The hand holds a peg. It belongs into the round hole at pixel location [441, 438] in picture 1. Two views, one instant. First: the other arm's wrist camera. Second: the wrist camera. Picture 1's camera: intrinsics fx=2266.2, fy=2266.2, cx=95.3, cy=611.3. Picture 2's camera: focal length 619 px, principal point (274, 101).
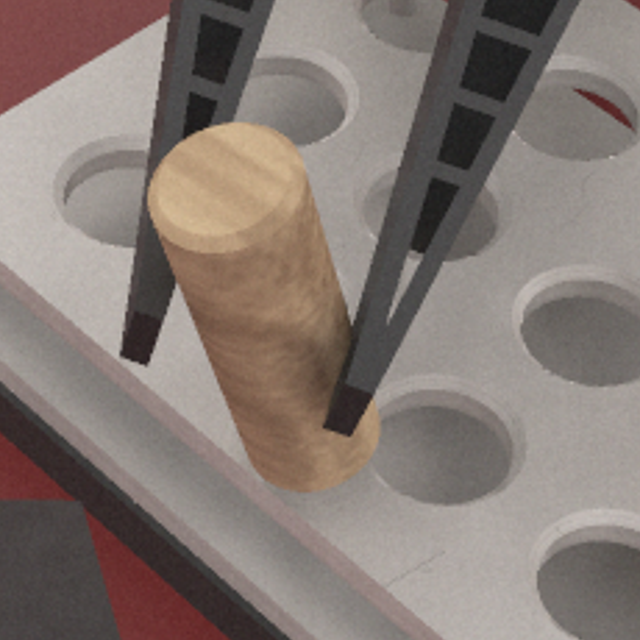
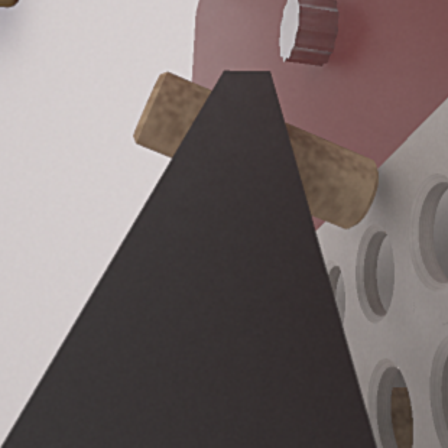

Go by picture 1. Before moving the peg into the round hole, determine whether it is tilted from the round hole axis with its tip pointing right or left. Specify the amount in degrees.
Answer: 14° right

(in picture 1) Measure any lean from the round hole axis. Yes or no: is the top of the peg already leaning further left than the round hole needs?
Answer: yes

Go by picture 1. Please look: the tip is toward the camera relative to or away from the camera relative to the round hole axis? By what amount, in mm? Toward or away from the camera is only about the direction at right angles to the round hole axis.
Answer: 6.5 mm toward

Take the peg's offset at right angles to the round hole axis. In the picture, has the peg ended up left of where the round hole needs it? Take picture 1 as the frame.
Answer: Yes

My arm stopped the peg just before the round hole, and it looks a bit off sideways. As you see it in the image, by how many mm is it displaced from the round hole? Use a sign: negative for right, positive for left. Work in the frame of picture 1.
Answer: +14.5 mm

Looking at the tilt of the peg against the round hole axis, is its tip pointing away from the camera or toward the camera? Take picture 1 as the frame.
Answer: away
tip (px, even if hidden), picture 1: (314, 438)
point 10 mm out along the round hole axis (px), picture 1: (452, 383)
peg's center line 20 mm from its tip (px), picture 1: (280, 342)
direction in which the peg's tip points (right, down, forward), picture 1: [0.26, 0.45, 0.85]
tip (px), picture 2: (362, 195)
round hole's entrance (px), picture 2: (373, 272)
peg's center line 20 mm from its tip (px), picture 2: (277, 160)
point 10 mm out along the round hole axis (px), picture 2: (329, 270)
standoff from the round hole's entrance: 4.2 mm
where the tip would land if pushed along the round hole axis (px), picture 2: (381, 197)
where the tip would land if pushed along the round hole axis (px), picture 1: (311, 460)

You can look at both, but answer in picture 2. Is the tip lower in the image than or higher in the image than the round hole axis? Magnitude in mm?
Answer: 15.7 mm higher

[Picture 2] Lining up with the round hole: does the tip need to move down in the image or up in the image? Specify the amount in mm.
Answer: 15.7 mm down
